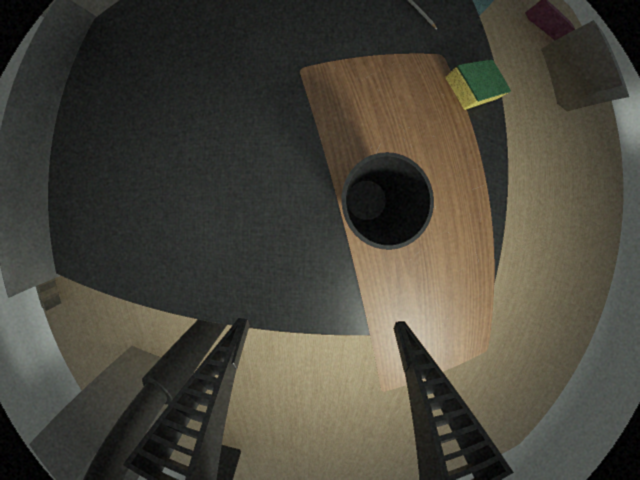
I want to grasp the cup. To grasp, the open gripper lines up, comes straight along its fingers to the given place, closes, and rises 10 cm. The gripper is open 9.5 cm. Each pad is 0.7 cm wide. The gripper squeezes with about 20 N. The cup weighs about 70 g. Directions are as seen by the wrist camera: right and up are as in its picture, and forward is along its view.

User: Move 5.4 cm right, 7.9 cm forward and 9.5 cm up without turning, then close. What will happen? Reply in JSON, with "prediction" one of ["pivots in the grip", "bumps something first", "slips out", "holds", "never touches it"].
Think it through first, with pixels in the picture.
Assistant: Open fingertips: (327, 197) and (419, 201)
Their height above the table: 5.2 cm
Way in: clear.
The fingers overlap it by 5.4 cm from their tips.
Width at the pads: 7.0 cm
Once gripped, the pads press on it about 10° from head-on.
Weight: about 70 g
Center of mass: (375, 200)
The pads can hold that.
Answer: {"prediction": "holds"}

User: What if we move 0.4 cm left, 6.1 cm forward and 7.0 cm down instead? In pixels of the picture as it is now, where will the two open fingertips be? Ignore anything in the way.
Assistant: (269, 364) and (364, 366)

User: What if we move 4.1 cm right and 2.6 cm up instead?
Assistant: (311, 285) and (450, 282)
